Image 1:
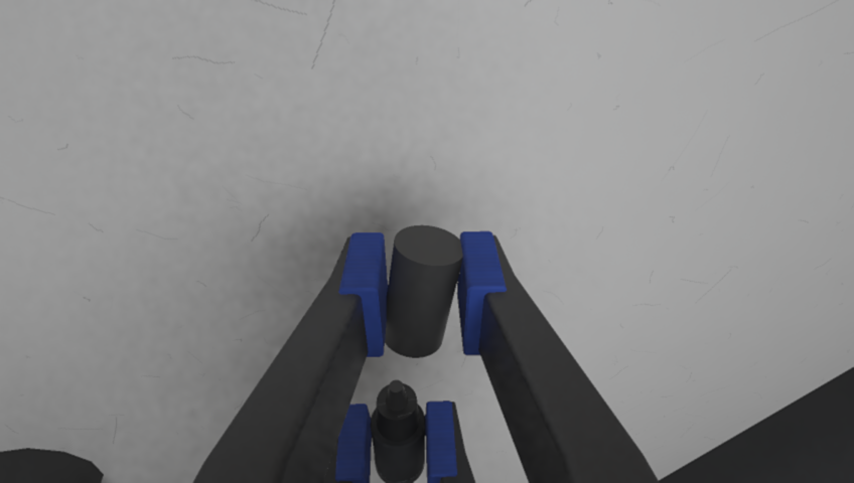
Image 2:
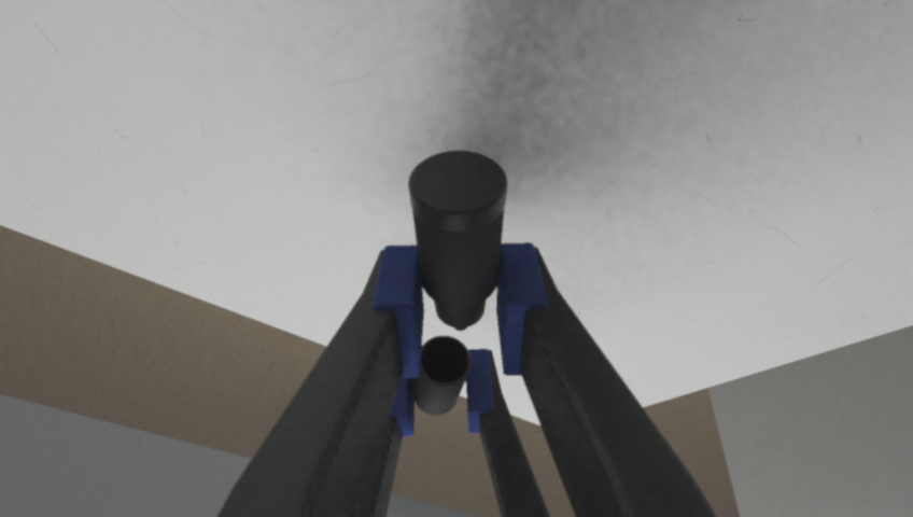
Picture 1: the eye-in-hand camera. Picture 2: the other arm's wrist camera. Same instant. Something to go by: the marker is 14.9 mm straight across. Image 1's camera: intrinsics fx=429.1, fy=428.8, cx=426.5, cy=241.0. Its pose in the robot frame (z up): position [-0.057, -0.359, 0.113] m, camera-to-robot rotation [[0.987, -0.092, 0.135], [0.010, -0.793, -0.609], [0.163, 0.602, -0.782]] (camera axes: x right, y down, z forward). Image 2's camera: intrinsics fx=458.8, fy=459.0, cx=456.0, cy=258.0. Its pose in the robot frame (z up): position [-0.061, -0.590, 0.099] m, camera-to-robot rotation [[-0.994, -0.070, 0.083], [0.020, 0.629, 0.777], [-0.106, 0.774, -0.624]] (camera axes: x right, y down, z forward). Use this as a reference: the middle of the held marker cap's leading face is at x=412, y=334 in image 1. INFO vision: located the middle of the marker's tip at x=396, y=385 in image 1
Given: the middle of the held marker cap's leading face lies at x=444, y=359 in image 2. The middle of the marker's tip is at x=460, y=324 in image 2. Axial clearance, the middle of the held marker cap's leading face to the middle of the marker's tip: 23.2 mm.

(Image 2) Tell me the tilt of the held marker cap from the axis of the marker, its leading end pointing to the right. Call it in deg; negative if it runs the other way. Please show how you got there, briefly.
Leading end at x=444, y=359
30 mm back along its center line: x=436, y=390
If it were straight, that would be at x=447, y=398
The difference has a component of 11.2 px to the left
At about 2.67 px/mm, that's 11.2 / 2.67 = 4.2 mm
Its rear end leans asin(4.2 / 30) = 8° that way, so its leading end points to the right
So: 8
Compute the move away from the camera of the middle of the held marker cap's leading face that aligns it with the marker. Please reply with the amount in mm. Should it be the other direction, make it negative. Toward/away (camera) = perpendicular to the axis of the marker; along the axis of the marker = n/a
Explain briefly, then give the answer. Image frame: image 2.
Image 2: leading end at x=444, y=359, marker at x=460, y=324
Image 1: leading end at x=412, y=334, marker at x=396, y=385
Let g be the gap along the axis, d the offset away from image 2's camera, and s the offset to the right in image 2
s ≈ -5.3 mm
In image 2 it looks 11.2 mm out along the axis: 0.54 g - 0.84 d - 0.03 s = 11.2
In image 1 it looks 13.4 mm out along the axis: 0.53 g + 0.84 d + 0.08 s = 13.4
Solving: g = 23.2 mm, d = 1.8 mm
So: -1.8
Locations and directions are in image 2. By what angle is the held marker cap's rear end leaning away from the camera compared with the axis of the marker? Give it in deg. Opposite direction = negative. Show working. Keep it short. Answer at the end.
Leading end at x=444, y=359
30 mm back along its center line: x=436, y=390
If it were straight, that would be at x=447, y=398
The difference has a component of 8.0 px further from the camera
At about 2.53 px/mm, that's 8.0 / 2.53 = 3.2 mm
Its rear end leans asin(3.2 / 30) = 6° that way, so its leading end points nearer to the camera
So: 6
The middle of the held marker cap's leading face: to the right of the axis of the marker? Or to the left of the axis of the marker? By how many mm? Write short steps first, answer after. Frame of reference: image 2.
Leading end at x=444, y=359, marker at x=460, y=324
Gap along the axis ≈ 23.2 mm
Pushed straight on, it lands at x=441, y=320
Its miss has a component of 18.5 px to the left
Scale that way ≈ 3.51 px/mm
Offset = 18.5 / 3.51 = 5.3 mm
So: left, 5.3 mm
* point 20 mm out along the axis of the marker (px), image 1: x=393, y=346
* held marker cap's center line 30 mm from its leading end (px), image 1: x=428, y=248
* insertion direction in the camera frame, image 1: [-0.02, 0.77, 0.63]
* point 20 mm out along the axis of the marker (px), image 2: x=461, y=358
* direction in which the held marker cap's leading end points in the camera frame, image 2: [0.13, -0.57, -0.81]
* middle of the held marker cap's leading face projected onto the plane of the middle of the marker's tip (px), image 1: x=412, y=381
